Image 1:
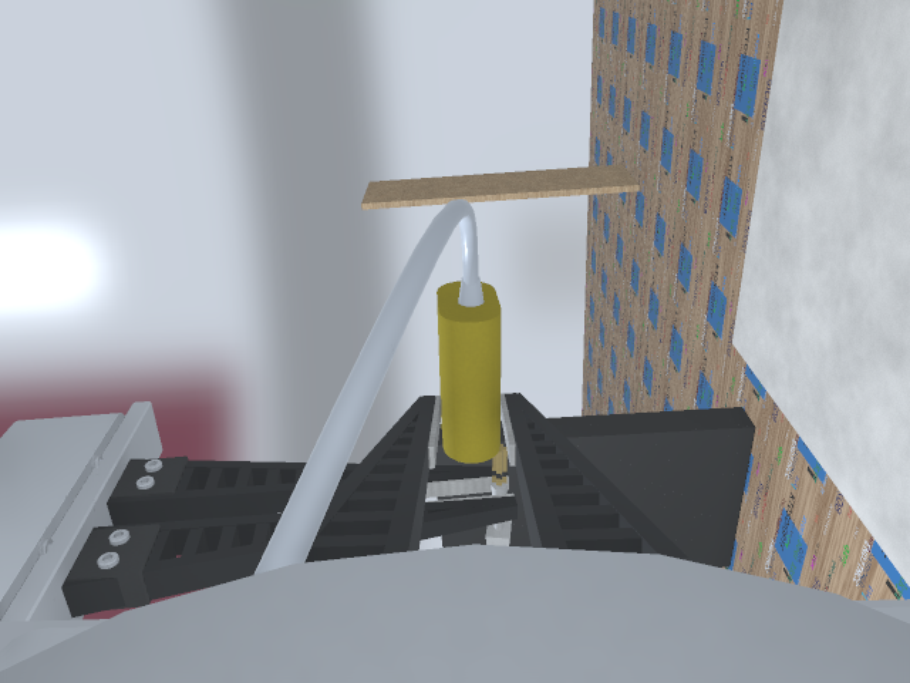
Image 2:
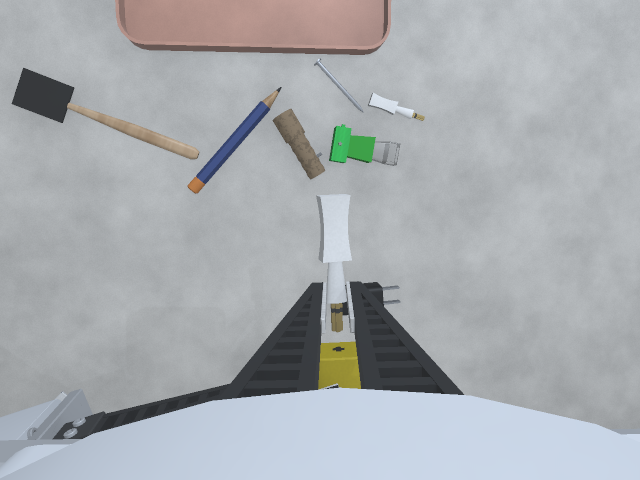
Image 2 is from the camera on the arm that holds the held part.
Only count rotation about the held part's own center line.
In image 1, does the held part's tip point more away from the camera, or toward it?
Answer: Toward

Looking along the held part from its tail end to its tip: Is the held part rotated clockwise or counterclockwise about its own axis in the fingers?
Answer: Counterclockwise

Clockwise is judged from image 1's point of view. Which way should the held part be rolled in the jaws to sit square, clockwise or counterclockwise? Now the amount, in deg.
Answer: Counterclockwise, 14.5 degrees

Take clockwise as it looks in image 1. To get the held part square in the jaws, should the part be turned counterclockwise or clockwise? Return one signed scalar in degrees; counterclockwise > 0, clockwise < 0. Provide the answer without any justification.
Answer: 14.5
